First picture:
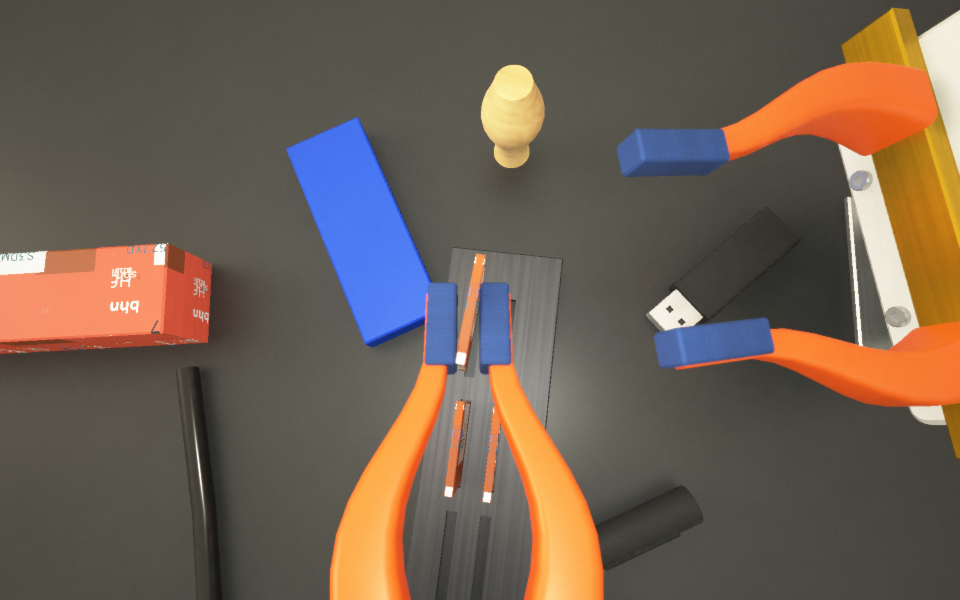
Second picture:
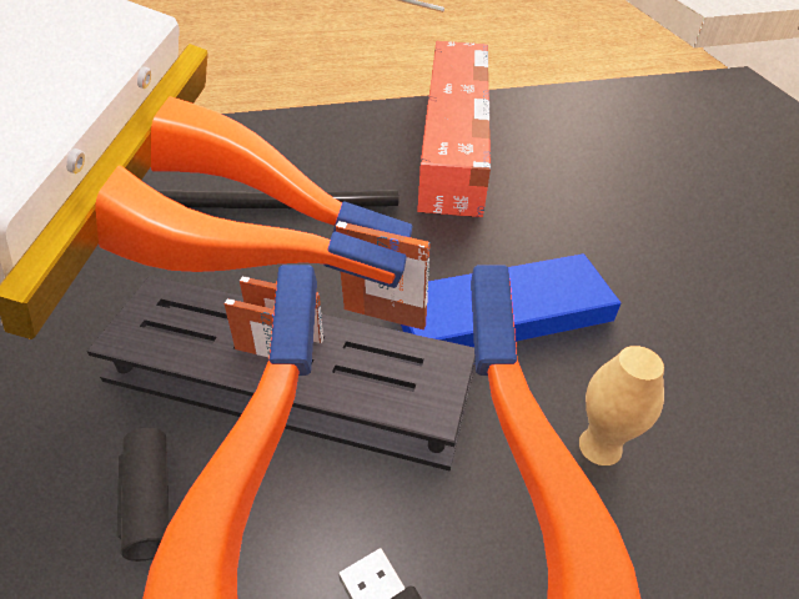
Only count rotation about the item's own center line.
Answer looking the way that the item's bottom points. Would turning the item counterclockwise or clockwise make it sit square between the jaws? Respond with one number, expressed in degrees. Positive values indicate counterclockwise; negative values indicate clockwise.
10.7
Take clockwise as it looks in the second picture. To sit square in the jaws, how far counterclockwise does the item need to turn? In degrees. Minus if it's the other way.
10.7
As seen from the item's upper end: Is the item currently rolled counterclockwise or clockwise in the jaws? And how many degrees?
Clockwise, 10.7°
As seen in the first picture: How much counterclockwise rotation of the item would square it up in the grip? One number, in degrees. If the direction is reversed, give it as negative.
10.7
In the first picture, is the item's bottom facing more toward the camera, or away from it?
Away
